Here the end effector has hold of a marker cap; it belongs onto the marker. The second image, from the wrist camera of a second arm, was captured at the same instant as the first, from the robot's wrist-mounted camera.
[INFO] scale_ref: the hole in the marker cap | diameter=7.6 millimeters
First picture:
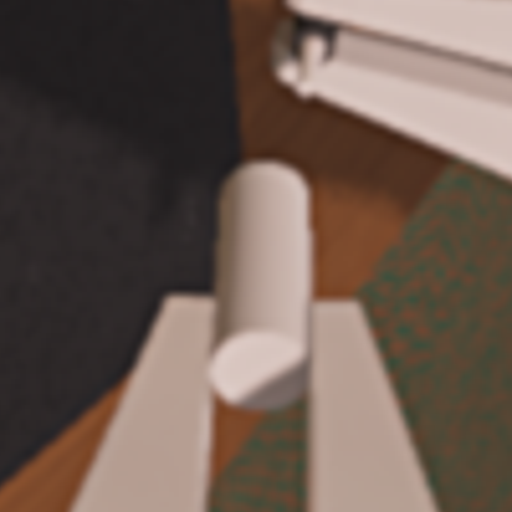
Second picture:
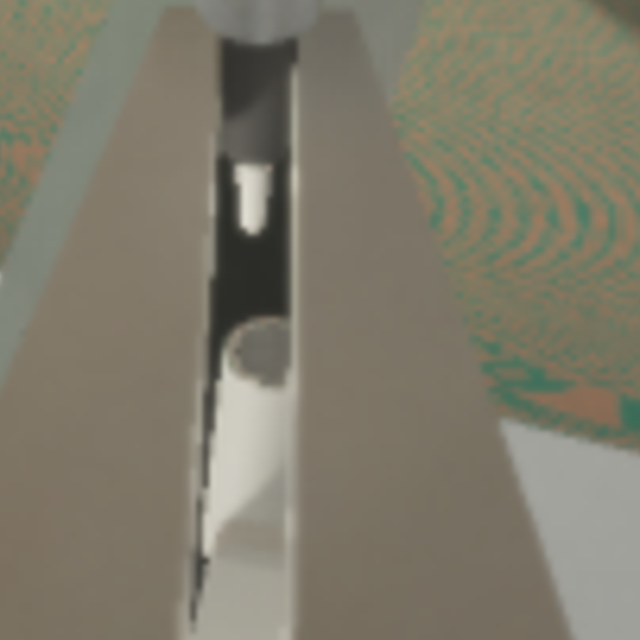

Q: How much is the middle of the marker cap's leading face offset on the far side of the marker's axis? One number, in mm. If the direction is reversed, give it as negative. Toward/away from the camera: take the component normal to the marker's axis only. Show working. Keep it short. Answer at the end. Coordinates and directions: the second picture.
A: The second picture: leading end at [274, 352], marker at [252, 222]
The first picture: leading end at [264, 198], marker at [305, 88]
Let g be the gap along the axis, d the offset away from the second picture's camera, and s the offset to the right in the second picture
s ≈ 2.5 mm
In the second picture it looks 12.7 mm out along the axis: 0.65 g - 0.76 d + 0.01 s = 12.7
In the first picture it looks -2.2 mm across the axis (right is positive): -1.0 d - 0.06 s = -2.2
Solving: g = 21.9 mm, d = 2.1 mm
Answer: 2.1
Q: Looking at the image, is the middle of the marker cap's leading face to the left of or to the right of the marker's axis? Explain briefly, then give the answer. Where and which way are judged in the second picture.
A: Leading end at [274, 352], marker at [252, 222]
Gap along the axis ≈ 21.9 mm
Pushed straight on, it lands at [281, 206]
Its miss has a component of 28.1 px to the right
Scale that way ≈ 11.29 px/mm
Offset = 28.1 / 11.29 = 2.5 mm
Answer: right
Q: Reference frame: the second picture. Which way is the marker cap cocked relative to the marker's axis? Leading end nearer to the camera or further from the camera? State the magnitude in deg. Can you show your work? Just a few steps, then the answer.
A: Leading end at [274, 352]
20 mm back along its center line: [255, 477]
If it were straight, that would be at [267, 462]
The difference has a component of 16.0 px nearer to the camera
At about 7.82 px/mm, that's 16.0 / 7.82 = 2.0 mm
Its back end leans asin(2.0 / 20) = 6° that way, so its leading end points further from the camera
Answer: 6 degrees further
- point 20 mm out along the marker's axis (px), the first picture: [288, 176]
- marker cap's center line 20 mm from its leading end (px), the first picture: [262, 303]
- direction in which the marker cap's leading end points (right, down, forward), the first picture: [0.07, -0.48, 0.87]
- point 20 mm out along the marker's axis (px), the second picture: [248, 356]
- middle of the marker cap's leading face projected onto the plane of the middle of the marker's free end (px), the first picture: [285, 100]
